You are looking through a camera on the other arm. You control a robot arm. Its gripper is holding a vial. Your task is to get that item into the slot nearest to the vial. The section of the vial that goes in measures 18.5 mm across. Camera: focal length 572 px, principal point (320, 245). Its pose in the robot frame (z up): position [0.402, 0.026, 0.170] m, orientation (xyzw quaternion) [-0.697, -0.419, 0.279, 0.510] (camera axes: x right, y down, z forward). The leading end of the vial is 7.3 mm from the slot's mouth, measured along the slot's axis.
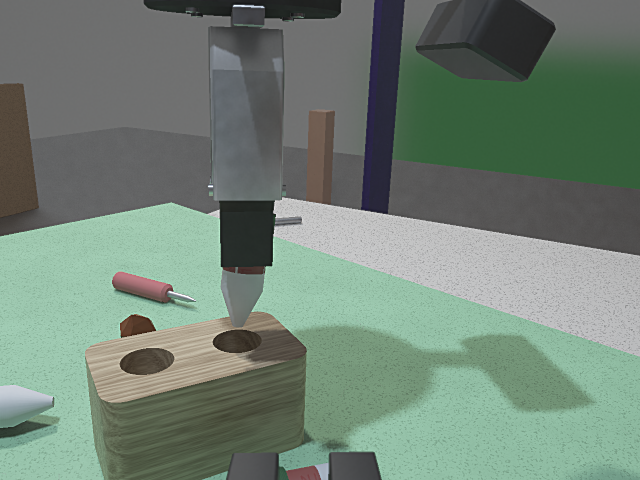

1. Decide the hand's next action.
Tilt the vial's tail end 7 degrees left and 12 degrees toward the camera, pivoting on its tip. Then slide it straight in.
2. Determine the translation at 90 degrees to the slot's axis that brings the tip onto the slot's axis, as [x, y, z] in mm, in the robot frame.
[-0.1, -0.2, 0.0]
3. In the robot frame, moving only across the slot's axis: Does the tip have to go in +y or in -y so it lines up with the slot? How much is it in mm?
-y, 0.2 mm
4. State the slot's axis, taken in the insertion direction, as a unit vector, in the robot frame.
[0.00, 0.00, -1.00]
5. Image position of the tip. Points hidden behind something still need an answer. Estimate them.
(237, 326)
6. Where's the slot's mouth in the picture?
(237, 340)
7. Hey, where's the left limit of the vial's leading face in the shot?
(232, 325)
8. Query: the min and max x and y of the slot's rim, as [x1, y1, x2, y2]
[212, 329, 261, 353]
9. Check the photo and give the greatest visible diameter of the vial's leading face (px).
11 px
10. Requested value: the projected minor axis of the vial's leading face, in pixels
3 px
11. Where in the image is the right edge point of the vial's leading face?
(242, 326)
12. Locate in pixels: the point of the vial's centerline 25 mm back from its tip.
(243, 270)
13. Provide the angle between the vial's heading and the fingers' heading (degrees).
14 degrees
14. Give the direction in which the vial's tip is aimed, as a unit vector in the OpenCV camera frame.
[-0.12, 0.99, 0.10]
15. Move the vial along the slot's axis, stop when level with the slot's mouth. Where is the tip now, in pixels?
(237, 340)
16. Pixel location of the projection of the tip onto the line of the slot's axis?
(237, 326)
